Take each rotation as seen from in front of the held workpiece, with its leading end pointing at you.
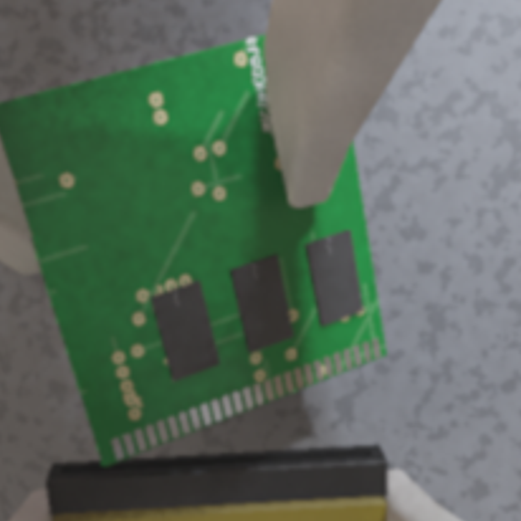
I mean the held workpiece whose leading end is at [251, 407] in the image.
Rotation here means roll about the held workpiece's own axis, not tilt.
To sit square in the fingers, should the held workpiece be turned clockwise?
No
